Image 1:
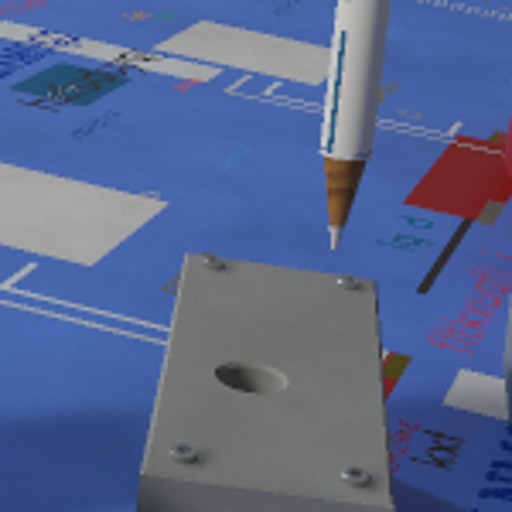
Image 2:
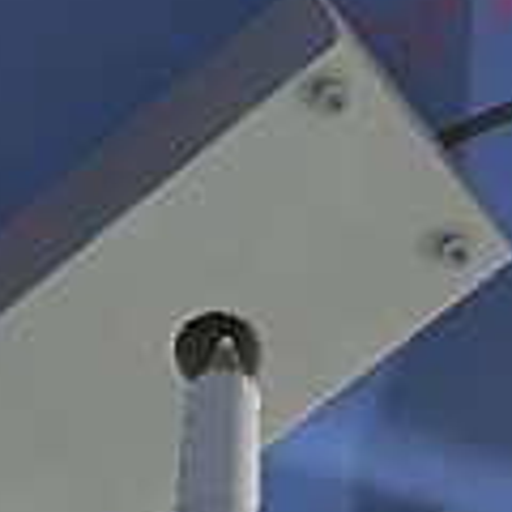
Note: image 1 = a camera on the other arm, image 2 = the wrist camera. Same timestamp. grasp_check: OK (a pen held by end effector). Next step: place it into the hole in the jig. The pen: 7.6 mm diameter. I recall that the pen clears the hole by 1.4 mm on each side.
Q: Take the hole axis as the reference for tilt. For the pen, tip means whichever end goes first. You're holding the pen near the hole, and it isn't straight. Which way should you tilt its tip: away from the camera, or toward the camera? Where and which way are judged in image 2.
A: away
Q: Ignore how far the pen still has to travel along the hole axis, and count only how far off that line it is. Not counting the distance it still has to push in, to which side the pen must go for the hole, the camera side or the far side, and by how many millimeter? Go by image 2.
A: To the far side, 11.4 mm.
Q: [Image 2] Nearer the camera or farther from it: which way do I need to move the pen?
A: Farther from it.
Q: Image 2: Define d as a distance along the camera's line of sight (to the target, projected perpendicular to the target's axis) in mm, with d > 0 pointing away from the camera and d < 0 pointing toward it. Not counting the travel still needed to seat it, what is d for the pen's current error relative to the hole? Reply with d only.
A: -11.4
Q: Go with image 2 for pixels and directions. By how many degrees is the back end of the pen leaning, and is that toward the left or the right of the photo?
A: 6°, toward the left.
